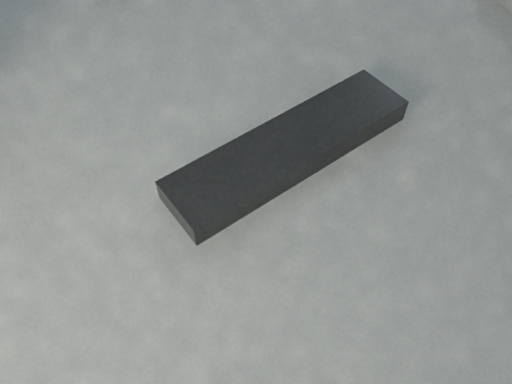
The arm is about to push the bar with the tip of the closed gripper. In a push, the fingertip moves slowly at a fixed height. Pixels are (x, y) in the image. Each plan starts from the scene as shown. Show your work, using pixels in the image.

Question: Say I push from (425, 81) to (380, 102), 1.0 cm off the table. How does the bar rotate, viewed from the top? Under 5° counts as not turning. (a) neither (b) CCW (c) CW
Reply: Center of mass: (289, 147)
The line of the push goes through the center of mass.
That leaves almost no lever to turn it.
Answer: a

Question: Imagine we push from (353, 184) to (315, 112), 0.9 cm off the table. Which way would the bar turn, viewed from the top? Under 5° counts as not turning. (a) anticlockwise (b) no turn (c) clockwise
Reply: Center of mass: (289, 147)
Looking along the push, its line passes 2.7 cm right of the center of mass.
Pushing on the right turns it counterclockwise.
Answer: a

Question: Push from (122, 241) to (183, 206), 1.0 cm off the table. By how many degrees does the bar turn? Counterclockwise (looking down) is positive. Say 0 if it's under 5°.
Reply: Center of mass: (289, 147)
The line of the push goes through the center of mass.
That leaves almost no lever to turn it.
Answer: 0

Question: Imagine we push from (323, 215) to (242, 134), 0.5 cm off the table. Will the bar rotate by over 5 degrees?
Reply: Center of mass: (289, 147)
Looking along the push, its line passes 1.5 cm left of the center of mass.
Pushing on the left turns it clockwise.
Answer: Yes.

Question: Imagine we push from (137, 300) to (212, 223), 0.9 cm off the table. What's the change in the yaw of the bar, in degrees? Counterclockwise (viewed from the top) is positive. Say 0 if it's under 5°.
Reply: Center of mass: (289, 147)
Looking along the push, its line passes 0.1 cm left of the center of mass.
That leaves almost no lever to turn it.
Answer: 0
